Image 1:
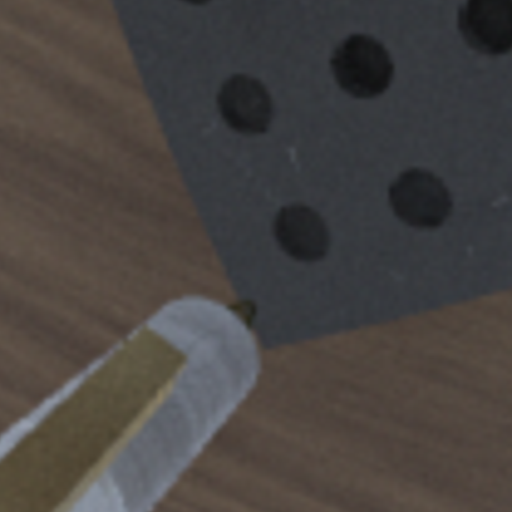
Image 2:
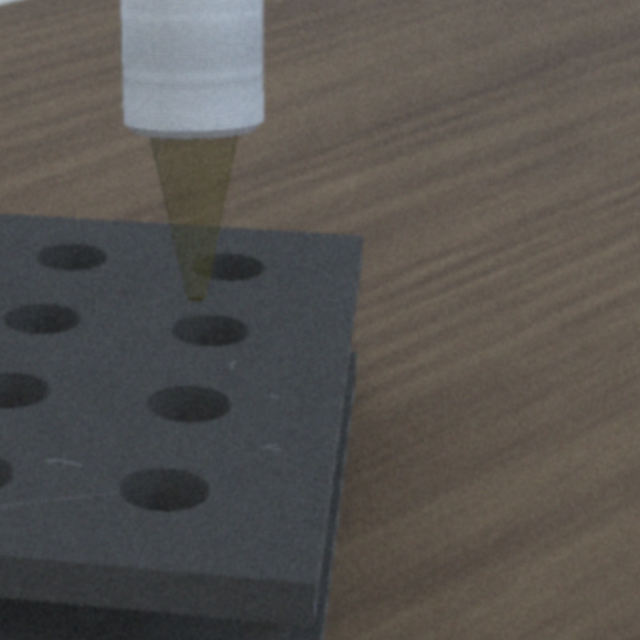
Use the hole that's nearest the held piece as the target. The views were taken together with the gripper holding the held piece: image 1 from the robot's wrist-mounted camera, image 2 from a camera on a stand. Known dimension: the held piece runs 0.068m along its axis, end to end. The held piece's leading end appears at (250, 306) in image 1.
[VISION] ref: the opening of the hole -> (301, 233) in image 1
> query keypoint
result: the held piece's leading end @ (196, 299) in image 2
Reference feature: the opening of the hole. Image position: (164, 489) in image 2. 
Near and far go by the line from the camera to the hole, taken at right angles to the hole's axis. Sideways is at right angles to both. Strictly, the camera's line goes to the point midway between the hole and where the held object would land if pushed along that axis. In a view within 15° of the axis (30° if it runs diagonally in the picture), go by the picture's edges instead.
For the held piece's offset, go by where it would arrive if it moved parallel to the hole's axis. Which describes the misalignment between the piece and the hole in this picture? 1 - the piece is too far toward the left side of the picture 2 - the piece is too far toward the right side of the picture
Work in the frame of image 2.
2
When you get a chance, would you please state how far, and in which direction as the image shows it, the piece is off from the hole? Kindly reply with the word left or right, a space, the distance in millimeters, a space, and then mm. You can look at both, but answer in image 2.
right 3.3 mm
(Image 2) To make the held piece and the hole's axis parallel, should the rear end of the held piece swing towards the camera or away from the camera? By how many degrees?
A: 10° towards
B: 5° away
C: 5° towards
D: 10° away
A
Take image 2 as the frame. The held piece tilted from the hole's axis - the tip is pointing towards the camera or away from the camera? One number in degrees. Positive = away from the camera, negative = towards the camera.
-10
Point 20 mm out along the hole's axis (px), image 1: (251, 276)
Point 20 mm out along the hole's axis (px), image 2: (166, 334)
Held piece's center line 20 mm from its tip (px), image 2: (193, 125)
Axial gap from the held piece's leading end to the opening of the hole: 2.45 cm
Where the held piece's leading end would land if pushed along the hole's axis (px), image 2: (192, 490)
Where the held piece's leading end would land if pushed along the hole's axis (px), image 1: (311, 250)
